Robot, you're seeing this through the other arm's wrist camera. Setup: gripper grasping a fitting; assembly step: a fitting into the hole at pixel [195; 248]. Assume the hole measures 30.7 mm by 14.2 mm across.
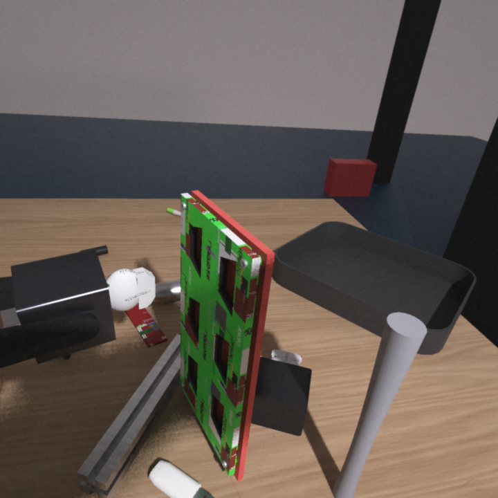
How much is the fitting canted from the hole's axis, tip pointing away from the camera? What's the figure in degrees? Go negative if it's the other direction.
-3

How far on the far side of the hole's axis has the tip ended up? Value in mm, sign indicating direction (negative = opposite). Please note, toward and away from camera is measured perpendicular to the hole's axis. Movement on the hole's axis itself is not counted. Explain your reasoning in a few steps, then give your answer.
Tip at (153, 282), hole at (195, 248)
Gap along the axis ≈ 25.3 mm
Pushed straight in, it lands at (193, 273)
Its miss has a component of 7.0 px away from the camera
Scale that way ≈ 0.61 px/mm
Offset = 7.0 / 0.61 = 11.5 mm
Answer: 11.5

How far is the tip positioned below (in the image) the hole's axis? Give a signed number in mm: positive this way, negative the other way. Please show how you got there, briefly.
Tip at (153, 282), hole at (195, 248)
Gap along the axis ≈ 25.3 mm
Pushed straight in, it lands at (193, 273)
Its miss has a component of 24.3 px down in the image
Scale that way ≈ 1.68 px/mm
Offset = 24.3 / 1.68 = 14.5 mm
Answer: 14.5

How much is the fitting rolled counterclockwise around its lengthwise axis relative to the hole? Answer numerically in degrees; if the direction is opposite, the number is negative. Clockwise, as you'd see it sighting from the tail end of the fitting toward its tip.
-13
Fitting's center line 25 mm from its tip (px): (108, 294)
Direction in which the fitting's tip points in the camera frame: [0.87, -0.22, 0.44]
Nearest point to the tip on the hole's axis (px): (153, 256)
